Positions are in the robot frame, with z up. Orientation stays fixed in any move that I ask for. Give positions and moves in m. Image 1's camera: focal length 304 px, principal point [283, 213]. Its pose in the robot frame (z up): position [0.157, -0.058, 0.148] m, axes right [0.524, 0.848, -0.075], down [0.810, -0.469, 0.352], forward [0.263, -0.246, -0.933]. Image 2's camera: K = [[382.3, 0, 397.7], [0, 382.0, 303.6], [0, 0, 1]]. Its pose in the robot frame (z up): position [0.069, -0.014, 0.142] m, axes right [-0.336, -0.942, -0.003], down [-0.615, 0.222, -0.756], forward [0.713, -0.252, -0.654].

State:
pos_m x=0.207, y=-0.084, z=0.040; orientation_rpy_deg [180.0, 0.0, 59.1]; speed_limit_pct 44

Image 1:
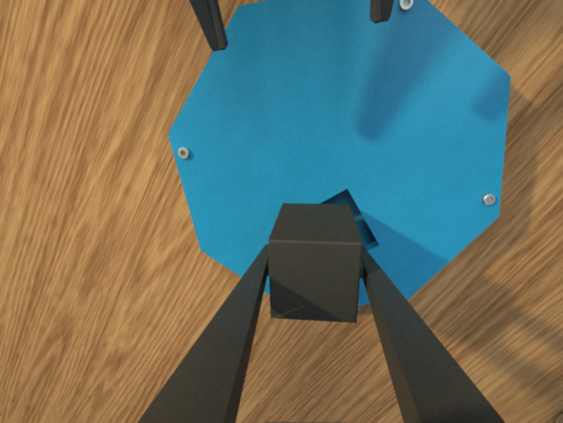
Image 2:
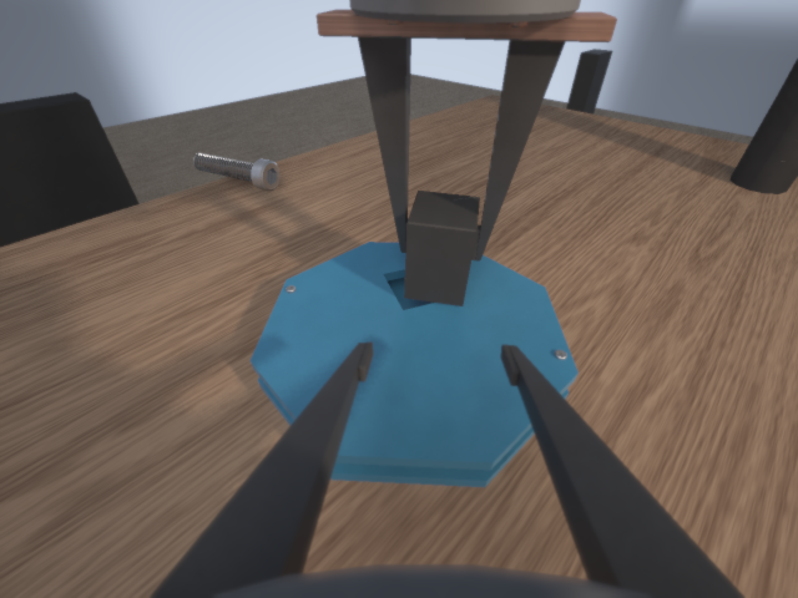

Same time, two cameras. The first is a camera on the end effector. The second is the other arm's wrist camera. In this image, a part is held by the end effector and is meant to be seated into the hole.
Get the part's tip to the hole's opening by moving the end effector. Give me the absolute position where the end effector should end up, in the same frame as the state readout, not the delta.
x=0.212, y=-0.077, z=0.038
